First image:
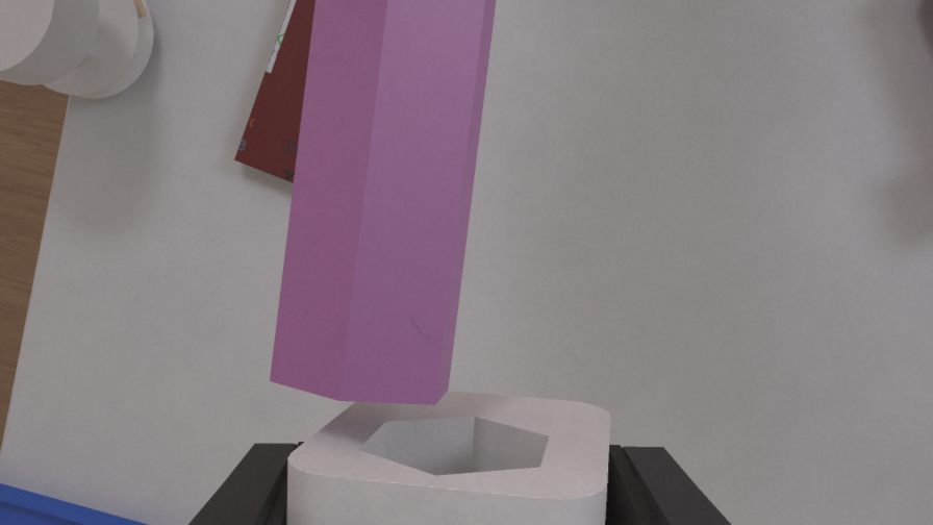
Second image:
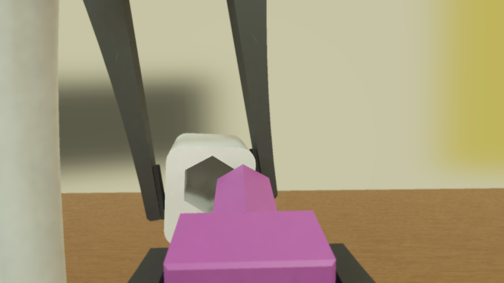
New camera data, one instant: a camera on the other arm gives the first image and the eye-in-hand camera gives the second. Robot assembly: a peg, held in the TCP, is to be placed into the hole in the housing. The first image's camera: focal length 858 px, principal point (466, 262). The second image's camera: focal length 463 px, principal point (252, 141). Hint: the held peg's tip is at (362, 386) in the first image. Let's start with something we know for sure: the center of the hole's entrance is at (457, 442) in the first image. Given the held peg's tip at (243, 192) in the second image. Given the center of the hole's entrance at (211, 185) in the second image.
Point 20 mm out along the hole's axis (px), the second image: (212, 196)

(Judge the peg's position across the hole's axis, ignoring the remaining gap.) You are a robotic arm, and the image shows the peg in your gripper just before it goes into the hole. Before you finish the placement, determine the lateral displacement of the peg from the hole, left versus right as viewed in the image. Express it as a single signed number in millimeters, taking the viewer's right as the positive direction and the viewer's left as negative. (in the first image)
-13.1 mm

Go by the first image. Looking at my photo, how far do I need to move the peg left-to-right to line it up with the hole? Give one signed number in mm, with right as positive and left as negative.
+13.1 mm

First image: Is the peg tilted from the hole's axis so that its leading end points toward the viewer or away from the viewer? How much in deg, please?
4 degrees toward

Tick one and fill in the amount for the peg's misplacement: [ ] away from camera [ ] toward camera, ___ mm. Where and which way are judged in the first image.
Away from camera, 4.5 mm

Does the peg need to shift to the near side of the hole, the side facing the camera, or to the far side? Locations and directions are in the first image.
near
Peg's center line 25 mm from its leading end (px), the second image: (244, 212)
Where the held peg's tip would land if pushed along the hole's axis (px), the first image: (361, 430)

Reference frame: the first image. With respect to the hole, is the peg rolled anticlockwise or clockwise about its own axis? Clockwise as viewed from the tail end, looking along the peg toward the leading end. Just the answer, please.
Anticlockwise
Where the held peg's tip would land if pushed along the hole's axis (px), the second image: (242, 189)

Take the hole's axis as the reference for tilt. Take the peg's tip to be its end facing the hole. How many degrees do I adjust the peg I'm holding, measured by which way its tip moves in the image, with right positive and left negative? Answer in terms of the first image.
5°
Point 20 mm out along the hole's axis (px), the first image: (463, 294)
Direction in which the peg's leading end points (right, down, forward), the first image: [-0.12, 0.99, 0.01]
